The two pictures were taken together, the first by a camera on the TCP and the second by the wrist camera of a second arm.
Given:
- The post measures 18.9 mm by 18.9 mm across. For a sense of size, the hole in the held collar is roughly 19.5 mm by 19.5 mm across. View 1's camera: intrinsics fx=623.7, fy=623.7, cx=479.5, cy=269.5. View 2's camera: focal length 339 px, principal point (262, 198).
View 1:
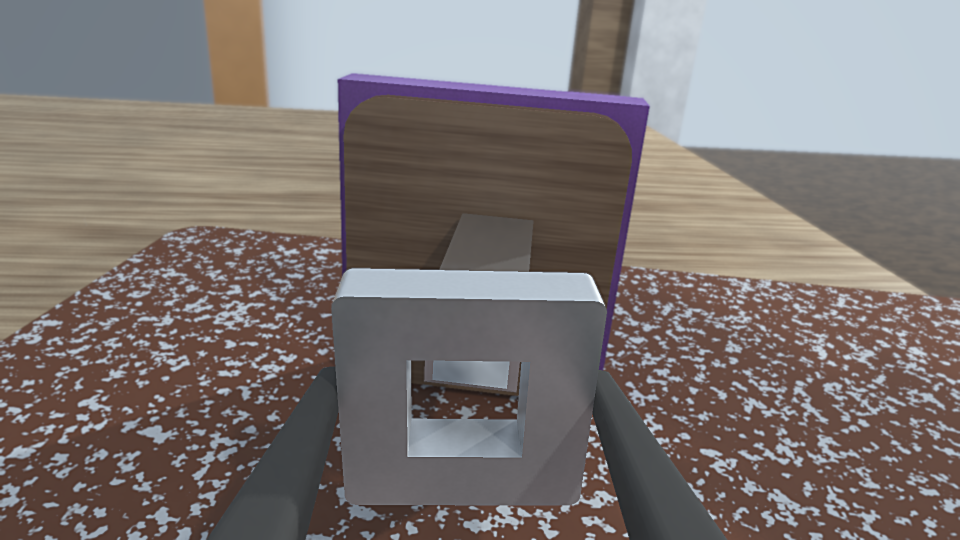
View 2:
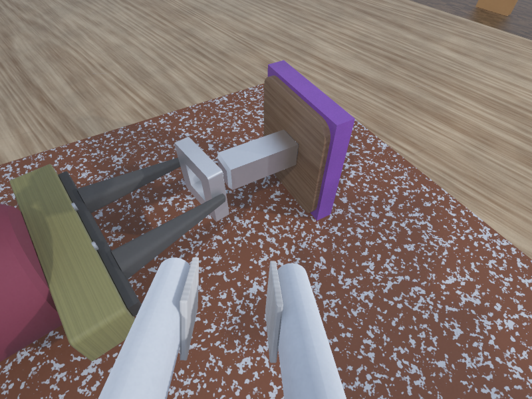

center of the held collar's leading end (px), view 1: (465, 375)
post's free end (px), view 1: (471, 352)
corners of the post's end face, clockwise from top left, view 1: (435, 314), (513, 322), (506, 388), (432, 379)
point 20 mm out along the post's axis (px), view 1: (457, 415)
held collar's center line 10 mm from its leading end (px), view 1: (466, 410)
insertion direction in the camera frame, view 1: [0.11, -0.40, 0.91]
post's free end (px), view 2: (222, 172)
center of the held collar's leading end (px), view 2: (209, 176)
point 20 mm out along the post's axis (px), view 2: (194, 182)
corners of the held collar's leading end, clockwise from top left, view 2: (187, 135), (222, 170), (229, 215), (198, 180)
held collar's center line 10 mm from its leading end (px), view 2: (195, 183)
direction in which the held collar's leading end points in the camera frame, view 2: [0.79, -0.47, 0.39]
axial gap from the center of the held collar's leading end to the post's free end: 10 mm
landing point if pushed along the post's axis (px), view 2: (222, 171)
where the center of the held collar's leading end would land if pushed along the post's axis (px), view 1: (472, 346)
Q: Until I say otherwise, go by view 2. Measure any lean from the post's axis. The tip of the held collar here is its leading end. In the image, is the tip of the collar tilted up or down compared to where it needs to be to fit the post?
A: up
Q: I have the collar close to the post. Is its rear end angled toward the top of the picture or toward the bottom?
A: Bottom
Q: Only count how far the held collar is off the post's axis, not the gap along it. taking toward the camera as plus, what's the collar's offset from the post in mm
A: +1 mm
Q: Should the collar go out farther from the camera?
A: Yes
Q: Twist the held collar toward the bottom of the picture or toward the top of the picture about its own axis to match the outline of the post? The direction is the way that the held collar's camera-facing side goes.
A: down
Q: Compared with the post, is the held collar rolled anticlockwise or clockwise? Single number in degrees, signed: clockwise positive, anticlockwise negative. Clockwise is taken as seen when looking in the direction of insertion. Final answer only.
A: -2
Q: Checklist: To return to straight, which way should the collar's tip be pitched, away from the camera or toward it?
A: The tip should be pitched 5° toward the camera.
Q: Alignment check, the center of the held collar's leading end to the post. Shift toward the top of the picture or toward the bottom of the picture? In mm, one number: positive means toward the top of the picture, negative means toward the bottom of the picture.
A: -1
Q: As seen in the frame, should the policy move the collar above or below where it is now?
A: Below
